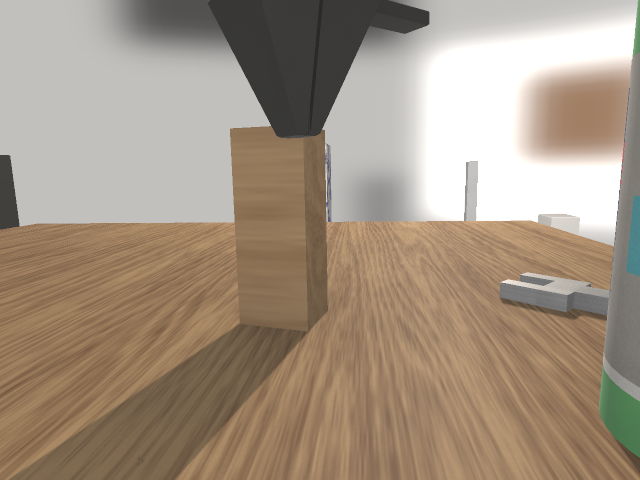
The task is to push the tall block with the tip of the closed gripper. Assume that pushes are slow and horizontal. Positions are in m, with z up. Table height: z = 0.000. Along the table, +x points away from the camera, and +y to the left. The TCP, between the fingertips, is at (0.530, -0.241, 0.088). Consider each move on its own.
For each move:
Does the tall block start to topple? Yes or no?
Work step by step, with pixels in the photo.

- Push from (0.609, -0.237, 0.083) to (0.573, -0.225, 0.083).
Center of mass: (282, 226)
Path: (297, 156) to (270, 154)
The push is 0.083 m up, and the edge of the base is 0.016 m past the center of mass.
Tipping takes table friction over about 0.2, and most tables have more.
Answer: Yes

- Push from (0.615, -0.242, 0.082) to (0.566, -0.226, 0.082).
Center of mass: (282, 226)
Path: (306, 158) to (269, 156)
The push is 0.082 m up, and the edge of the base is 0.016 m past the center of mass.
Tipping takes table friction over about 0.2, and most tables have more.
Answer: Yes
